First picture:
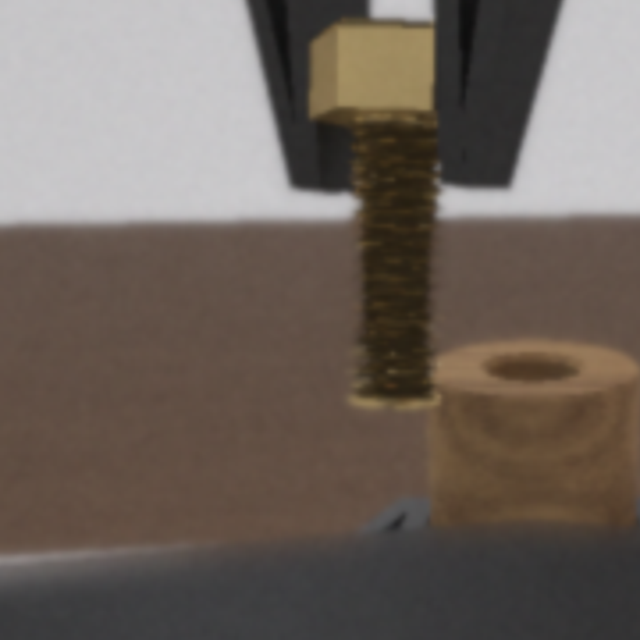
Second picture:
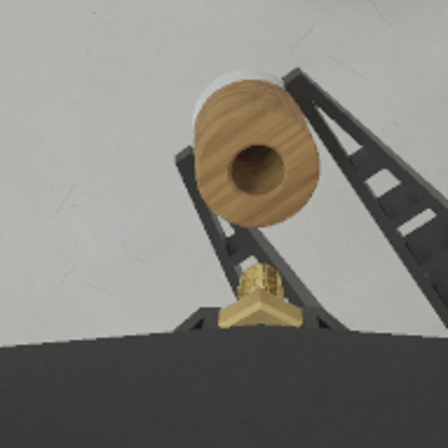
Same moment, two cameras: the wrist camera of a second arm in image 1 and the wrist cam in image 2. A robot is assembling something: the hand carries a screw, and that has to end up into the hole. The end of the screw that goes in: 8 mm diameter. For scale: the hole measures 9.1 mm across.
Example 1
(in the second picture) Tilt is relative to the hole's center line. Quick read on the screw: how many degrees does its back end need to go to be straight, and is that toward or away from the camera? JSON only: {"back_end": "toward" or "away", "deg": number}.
{"back_end": "away", "deg": 13}
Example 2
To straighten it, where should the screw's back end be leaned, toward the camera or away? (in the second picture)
It should be leaned away from the camera.
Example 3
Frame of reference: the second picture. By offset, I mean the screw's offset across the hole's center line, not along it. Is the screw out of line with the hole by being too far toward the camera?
No
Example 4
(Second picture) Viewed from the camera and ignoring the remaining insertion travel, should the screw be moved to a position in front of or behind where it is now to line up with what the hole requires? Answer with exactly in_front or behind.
in_front
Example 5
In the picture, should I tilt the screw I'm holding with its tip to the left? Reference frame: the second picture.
Yes
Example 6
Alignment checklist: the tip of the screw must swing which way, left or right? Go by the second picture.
left
